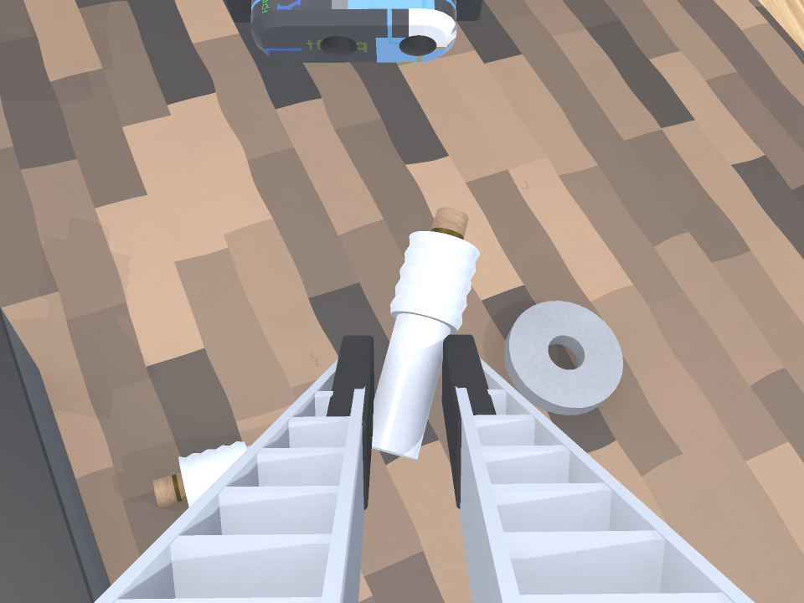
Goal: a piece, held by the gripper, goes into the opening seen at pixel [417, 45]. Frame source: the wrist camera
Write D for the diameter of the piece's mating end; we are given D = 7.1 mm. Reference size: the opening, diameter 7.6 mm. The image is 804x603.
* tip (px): (452, 214)
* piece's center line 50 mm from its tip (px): (391, 444)
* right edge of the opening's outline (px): (434, 45)
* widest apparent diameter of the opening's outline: 34 px
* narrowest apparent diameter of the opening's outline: 19 px
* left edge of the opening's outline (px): (400, 46)
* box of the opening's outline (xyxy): [401, 36, 434, 55]
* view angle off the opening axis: 58 degrees
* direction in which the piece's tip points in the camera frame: [0.26, -0.94, 0.23]
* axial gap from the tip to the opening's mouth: 40 mm
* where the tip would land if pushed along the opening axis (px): (448, 46)
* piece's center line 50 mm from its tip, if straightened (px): (459, 453)

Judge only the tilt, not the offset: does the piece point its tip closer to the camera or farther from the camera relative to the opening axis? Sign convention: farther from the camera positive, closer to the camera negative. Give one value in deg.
+1

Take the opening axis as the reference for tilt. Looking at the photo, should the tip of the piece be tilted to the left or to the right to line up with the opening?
To the left.

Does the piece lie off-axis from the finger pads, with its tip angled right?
yes

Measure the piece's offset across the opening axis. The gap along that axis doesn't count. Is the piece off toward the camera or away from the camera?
away from the camera
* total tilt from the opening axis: 16 degrees
